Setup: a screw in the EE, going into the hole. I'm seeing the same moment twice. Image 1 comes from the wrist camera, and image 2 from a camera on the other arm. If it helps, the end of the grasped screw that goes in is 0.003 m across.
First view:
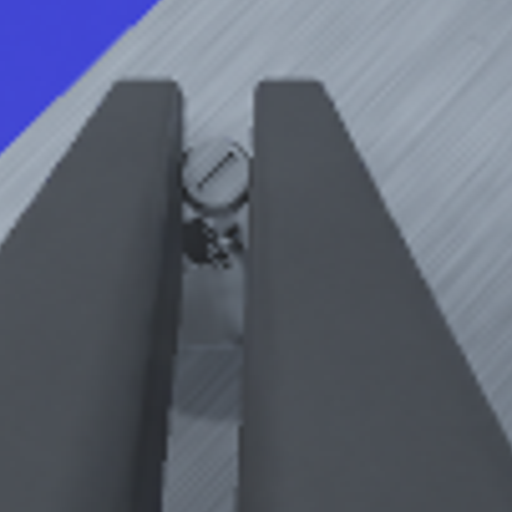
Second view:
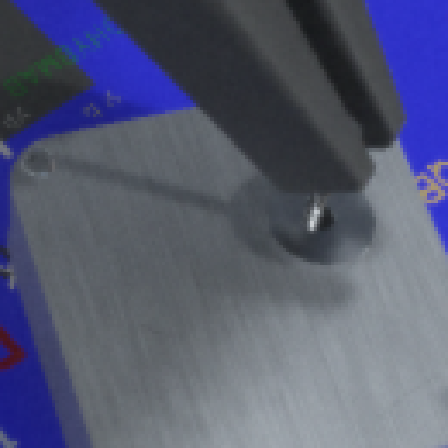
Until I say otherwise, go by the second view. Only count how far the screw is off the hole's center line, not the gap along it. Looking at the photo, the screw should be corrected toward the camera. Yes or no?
No
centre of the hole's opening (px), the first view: (205, 240)
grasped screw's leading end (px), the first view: (226, 252)
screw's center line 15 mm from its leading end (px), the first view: (220, 210)
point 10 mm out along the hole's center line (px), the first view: (205, 215)
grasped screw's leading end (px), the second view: (310, 222)
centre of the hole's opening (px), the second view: (321, 217)
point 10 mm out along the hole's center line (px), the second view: (330, 184)
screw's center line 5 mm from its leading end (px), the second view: (316, 205)
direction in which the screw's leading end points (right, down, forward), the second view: [-0.04, 0.34, 0.94]
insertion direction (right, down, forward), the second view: [0.00, 0.33, 0.95]
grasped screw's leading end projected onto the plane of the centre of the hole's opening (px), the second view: (310, 222)
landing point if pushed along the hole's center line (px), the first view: (226, 252)
